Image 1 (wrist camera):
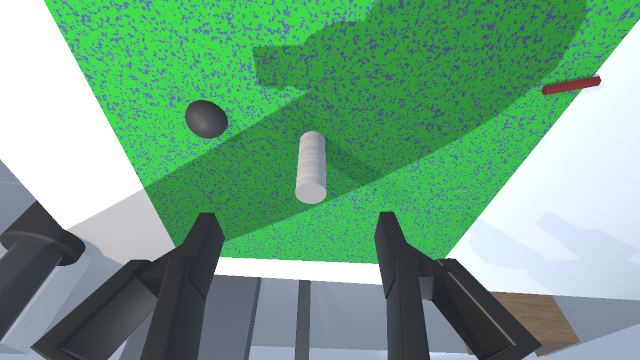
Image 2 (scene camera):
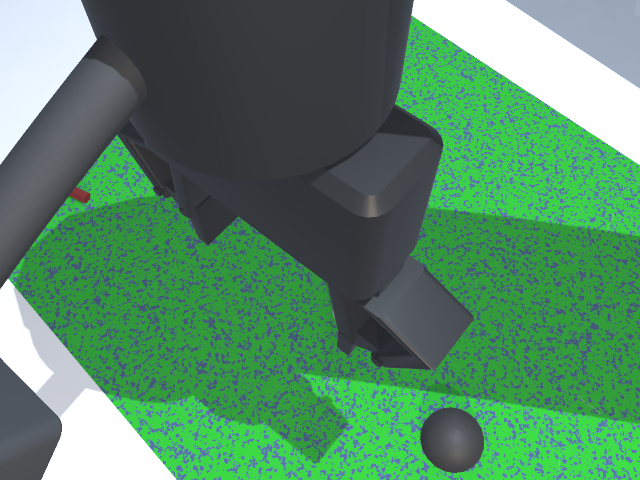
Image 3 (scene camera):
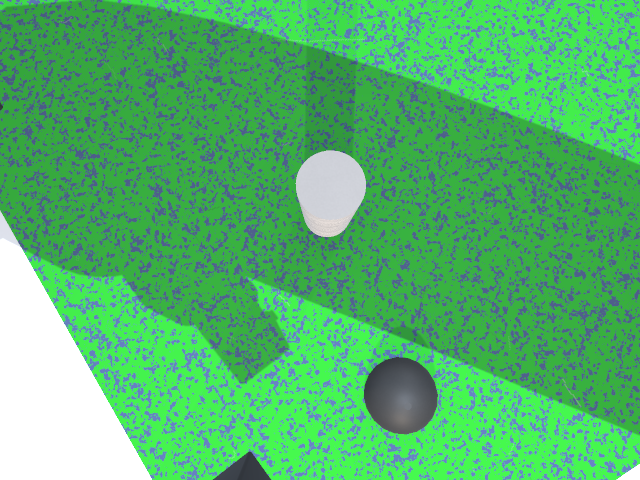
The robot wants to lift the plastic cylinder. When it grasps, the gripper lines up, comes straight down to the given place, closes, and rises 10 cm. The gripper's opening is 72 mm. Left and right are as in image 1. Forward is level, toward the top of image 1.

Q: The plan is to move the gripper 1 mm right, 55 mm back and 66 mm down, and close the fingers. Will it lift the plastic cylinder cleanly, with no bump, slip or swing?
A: No.

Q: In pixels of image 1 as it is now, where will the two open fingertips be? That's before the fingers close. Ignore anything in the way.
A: [262, 199] and [354, 199]

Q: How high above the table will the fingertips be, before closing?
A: 81 mm
